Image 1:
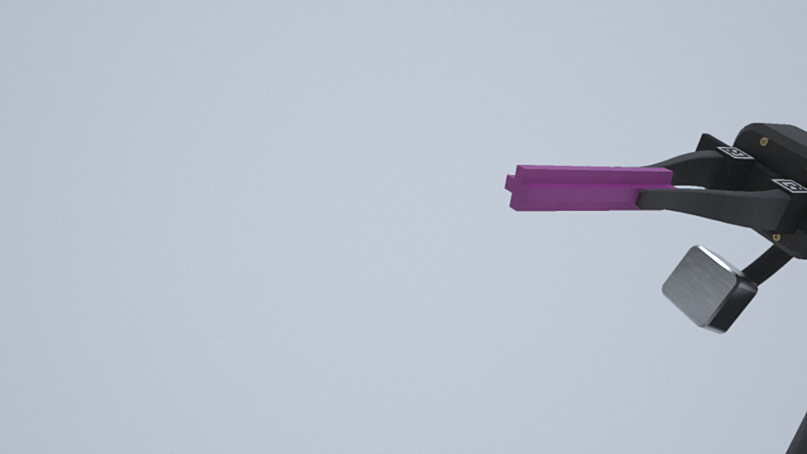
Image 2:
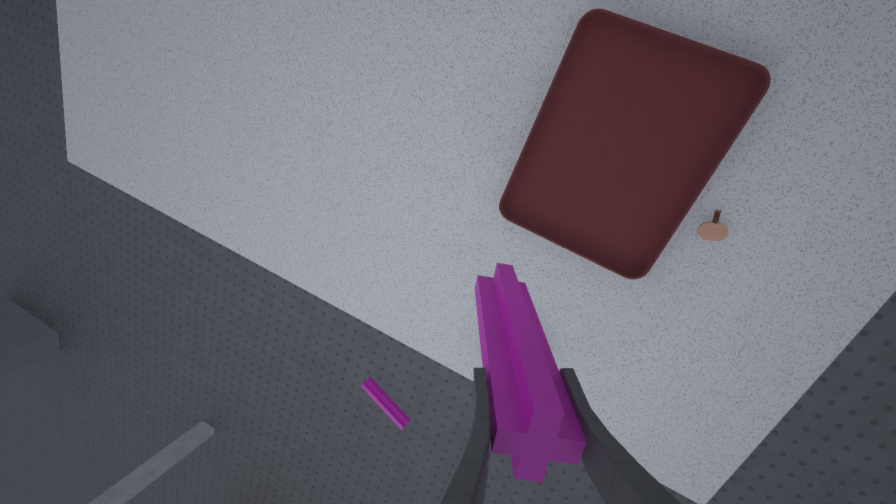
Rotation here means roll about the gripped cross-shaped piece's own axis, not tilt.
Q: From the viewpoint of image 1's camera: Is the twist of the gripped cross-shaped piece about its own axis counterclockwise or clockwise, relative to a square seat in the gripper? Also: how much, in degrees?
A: counterclockwise, 10 degrees
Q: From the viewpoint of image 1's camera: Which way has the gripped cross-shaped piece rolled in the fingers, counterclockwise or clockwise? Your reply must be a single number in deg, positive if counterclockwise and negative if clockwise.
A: 10
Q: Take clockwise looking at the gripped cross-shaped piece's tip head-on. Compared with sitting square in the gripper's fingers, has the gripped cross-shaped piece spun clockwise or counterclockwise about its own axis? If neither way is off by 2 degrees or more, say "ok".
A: counterclockwise
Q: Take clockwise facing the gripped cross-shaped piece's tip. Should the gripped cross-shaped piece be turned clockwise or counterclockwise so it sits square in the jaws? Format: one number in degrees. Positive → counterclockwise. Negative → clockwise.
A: -10
